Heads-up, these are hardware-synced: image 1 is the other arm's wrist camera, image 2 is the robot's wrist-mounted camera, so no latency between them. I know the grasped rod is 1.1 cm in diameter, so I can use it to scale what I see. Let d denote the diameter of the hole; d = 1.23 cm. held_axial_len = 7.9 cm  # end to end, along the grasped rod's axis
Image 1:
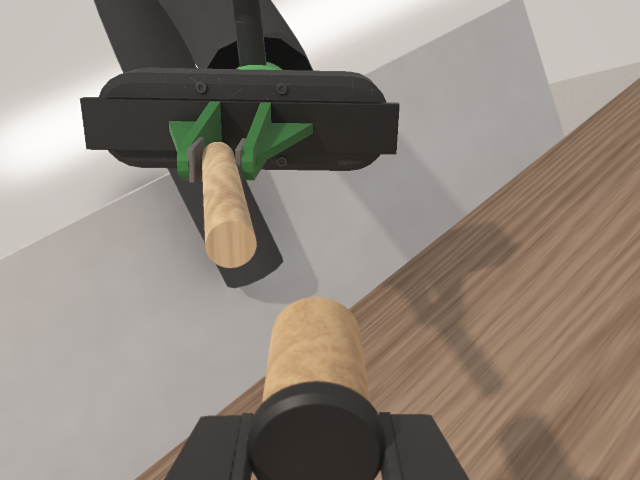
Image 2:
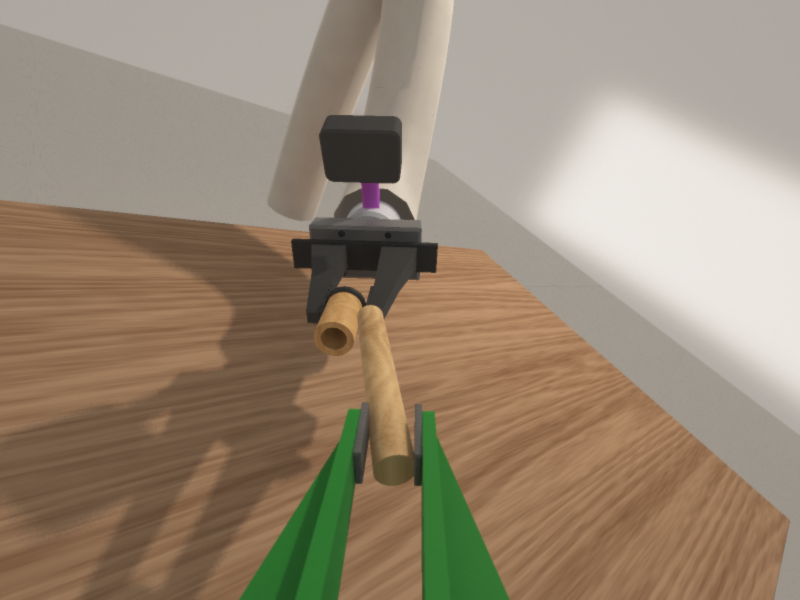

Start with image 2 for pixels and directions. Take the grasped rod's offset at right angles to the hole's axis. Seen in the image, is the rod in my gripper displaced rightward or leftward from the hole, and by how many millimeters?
Rightward, 13 mm
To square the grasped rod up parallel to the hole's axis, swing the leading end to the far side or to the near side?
near side
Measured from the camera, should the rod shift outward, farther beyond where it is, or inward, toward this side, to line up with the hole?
Outward
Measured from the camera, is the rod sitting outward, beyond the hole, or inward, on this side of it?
Inward
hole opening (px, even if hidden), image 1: [315, 336]
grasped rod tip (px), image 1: [231, 244]
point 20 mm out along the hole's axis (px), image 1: [315, 294]
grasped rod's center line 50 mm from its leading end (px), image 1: [221, 181]
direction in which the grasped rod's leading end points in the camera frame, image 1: [0.20, 0.36, -0.91]
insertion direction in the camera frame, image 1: [0.01, 0.35, -0.94]
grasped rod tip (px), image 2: [370, 316]
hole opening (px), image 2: [333, 339]
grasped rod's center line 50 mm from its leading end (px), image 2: [382, 393]
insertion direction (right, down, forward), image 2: [0.04, -0.46, 0.89]
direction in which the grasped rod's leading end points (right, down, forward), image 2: [-0.15, -0.45, 0.88]
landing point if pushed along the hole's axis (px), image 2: [372, 307]
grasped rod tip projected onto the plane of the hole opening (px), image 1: [225, 260]
